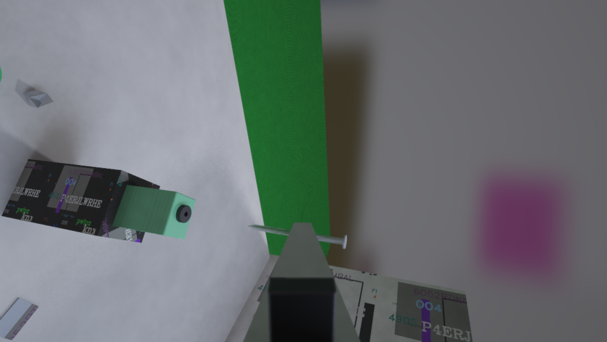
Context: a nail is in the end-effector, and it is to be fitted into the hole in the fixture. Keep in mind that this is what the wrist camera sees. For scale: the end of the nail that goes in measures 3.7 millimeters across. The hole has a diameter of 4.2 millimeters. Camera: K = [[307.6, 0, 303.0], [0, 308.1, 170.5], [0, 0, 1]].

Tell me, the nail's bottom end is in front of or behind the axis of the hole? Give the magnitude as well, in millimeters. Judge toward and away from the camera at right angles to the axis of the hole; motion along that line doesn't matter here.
in front, 34 mm

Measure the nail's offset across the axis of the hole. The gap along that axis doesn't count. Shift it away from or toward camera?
Away

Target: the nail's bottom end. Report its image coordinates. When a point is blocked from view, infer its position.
(247, 226)

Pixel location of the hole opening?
(186, 214)

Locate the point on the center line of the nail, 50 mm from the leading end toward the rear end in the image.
(320, 237)

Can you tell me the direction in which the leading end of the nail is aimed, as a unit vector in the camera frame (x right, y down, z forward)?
[-0.95, -0.09, 0.30]

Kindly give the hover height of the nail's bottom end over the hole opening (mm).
74 mm

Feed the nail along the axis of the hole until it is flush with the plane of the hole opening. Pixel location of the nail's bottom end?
(156, 211)
